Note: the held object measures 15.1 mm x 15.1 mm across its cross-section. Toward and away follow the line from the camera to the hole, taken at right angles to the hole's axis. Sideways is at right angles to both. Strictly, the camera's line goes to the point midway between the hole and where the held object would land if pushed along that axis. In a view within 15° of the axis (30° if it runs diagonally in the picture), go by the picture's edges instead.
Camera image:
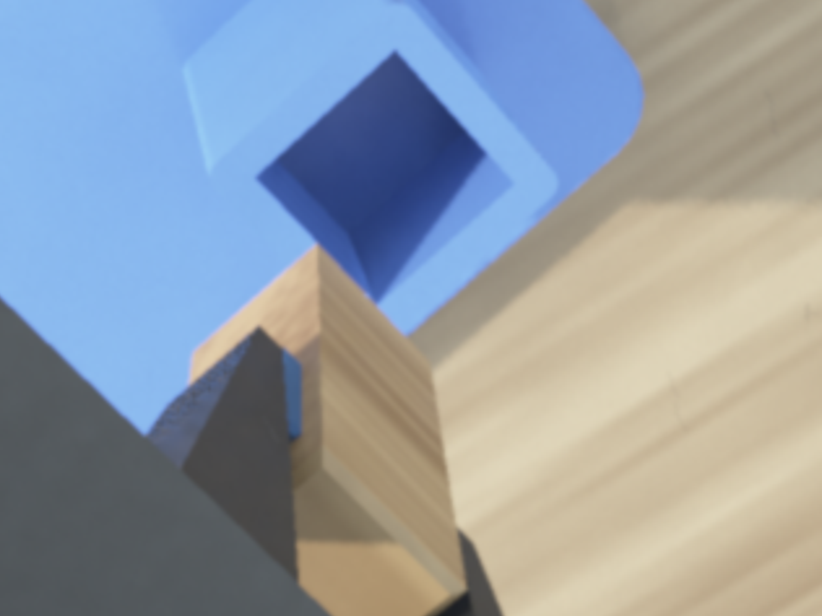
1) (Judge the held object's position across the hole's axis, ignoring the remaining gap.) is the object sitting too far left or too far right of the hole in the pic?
too far left
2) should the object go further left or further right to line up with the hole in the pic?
further right
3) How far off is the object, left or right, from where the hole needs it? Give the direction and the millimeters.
12.5 mm left
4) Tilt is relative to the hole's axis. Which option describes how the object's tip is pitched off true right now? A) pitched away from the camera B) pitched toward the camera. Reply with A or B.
A
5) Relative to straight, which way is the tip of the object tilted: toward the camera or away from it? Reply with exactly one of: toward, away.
away
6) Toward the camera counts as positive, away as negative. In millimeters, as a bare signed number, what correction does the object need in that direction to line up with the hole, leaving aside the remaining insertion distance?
4.2
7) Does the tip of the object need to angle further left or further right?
Further left
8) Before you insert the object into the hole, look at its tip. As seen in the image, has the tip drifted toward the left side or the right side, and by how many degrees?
The right side, 5 degrees
